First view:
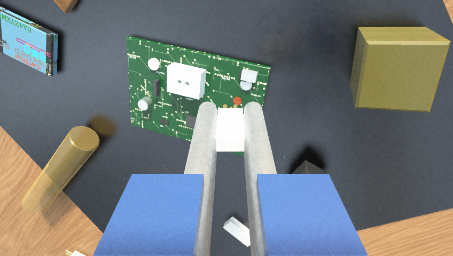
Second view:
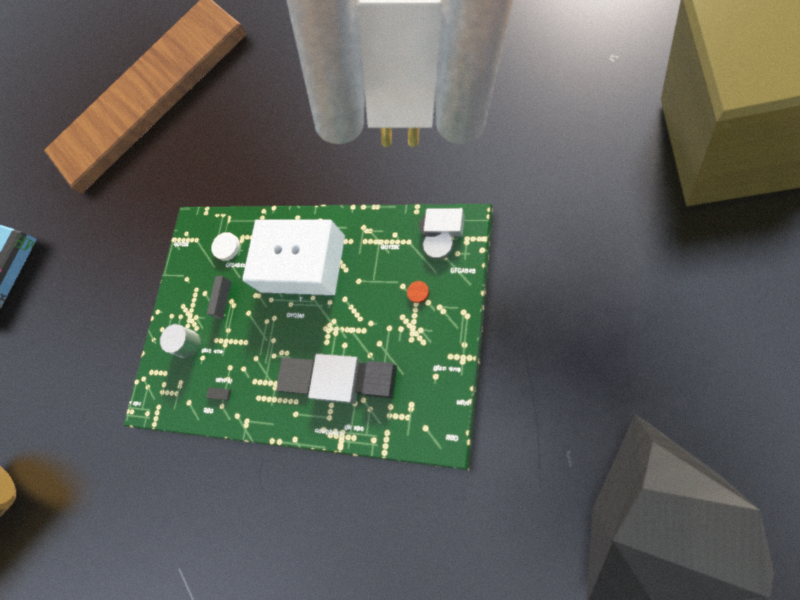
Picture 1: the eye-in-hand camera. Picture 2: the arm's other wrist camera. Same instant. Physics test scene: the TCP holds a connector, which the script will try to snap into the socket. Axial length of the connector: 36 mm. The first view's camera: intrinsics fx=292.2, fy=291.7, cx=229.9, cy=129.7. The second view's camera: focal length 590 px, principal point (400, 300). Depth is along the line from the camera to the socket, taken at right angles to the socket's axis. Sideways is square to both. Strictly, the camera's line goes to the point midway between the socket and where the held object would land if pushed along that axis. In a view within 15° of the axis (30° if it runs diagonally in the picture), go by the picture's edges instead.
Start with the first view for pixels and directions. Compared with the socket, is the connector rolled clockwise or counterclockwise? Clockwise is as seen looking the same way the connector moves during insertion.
Counterclockwise
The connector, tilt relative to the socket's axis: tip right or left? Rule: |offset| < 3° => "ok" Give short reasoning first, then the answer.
Tip at (230, 106)
30 mm back along its center line: (230, 137)
If it were straight, that would be at (209, 135)
The difference has a component of 20.2 px right
At about 2.43 px/mm, that's 20.2 / 2.43 = 8.3 mm
Its back end leans asin(8.3 / 30) = 16° that way, so its tip points left
=> Left
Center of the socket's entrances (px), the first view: (183, 83)
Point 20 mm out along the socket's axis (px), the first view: (168, 95)
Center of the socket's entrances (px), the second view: (286, 250)
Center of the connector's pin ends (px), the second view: (399, 142)
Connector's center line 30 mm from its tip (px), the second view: (399, 21)
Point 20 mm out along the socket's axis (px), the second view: (246, 215)
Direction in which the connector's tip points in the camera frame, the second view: [0.00, 0.32, 0.95]
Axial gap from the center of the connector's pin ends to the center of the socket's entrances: 32.7 mm
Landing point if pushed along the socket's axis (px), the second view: (437, 217)
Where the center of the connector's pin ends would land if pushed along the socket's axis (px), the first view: (246, 83)
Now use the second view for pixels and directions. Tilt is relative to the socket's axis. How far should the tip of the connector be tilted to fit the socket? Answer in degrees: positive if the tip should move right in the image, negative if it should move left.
+13°
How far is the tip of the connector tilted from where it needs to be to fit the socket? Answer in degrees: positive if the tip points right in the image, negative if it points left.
-13°
